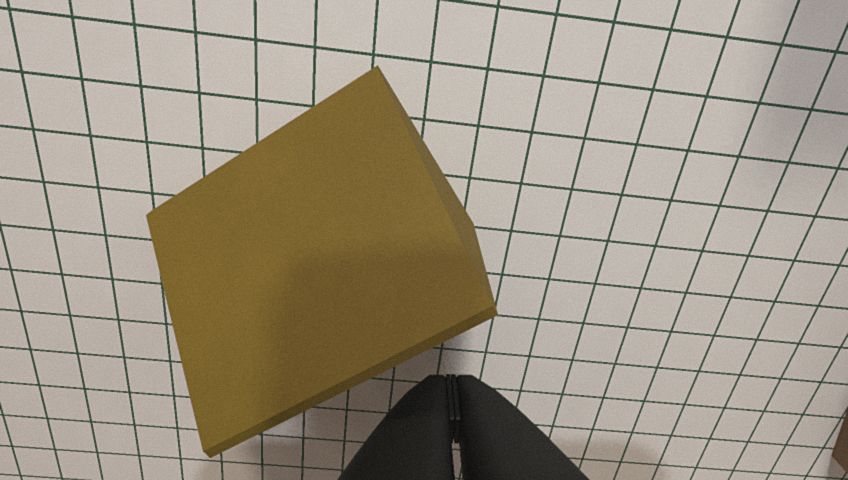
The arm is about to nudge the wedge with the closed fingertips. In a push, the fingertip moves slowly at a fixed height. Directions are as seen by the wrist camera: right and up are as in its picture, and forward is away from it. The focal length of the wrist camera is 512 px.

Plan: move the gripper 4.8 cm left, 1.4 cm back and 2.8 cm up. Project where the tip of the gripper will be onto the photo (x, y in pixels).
(236, 276)

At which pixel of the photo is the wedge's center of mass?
(319, 262)

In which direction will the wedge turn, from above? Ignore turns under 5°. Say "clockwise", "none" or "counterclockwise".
clockwise
